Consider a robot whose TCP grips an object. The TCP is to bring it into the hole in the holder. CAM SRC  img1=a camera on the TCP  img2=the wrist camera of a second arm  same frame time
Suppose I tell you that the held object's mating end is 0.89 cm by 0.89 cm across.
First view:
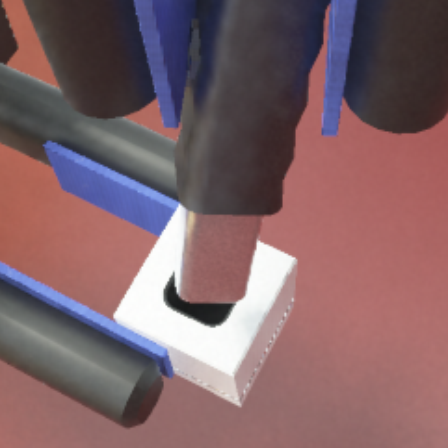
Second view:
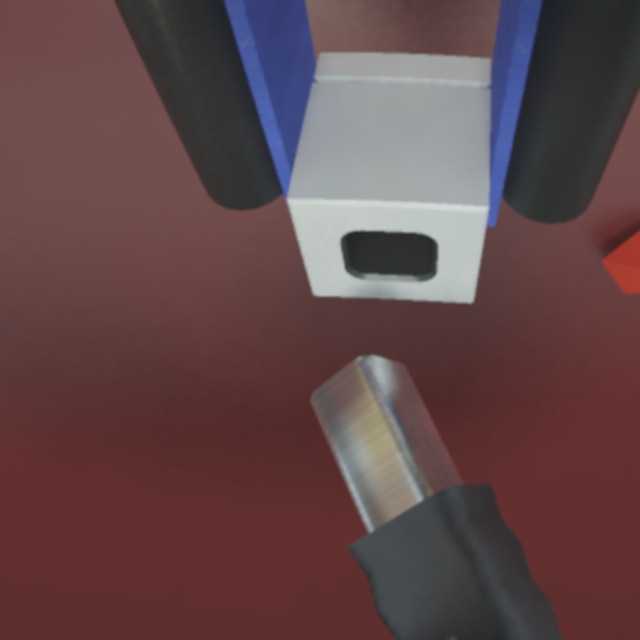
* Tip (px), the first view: (209, 278)
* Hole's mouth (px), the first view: (205, 286)
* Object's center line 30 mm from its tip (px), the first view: (245, 74)
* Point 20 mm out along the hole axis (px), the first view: (191, 231)
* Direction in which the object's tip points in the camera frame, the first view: [-0.23, 0.61, 0.76]
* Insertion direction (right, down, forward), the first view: [-0.07, 0.21, 0.97]
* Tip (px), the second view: (357, 380)
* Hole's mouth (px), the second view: (389, 257)
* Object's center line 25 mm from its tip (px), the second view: (457, 594)
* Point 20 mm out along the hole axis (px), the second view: (374, 429)
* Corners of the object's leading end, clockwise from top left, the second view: (305, 398), (362, 352), (407, 364), (352, 405)
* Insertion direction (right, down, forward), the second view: [0.04, -0.95, 0.29]
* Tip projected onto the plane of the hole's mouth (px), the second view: (368, 272)
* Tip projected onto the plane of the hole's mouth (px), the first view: (216, 311)

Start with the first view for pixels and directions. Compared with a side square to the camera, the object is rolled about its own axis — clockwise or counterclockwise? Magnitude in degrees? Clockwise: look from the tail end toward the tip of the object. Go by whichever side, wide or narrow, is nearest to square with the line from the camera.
Counterclockwise, 12 deg

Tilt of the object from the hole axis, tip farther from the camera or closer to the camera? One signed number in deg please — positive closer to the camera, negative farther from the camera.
23

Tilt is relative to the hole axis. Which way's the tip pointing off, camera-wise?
Toward the camera.

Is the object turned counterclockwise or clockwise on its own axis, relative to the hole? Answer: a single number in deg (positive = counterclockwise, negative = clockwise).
34

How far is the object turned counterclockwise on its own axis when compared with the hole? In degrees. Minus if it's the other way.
34

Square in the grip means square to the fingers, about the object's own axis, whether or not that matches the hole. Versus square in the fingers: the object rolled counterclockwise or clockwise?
Counterclockwise

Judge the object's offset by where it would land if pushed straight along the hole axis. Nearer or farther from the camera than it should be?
nearer

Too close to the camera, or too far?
Too close.
